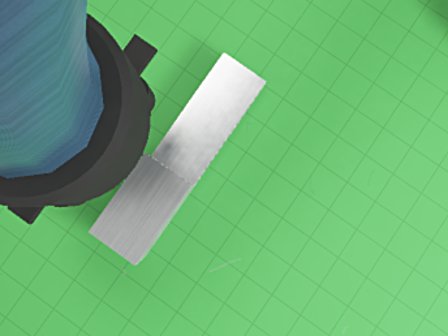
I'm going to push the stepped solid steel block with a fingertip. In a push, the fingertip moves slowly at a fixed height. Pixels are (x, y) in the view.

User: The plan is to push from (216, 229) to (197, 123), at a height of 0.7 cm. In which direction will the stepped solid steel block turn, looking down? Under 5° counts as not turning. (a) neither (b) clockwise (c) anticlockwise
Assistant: c
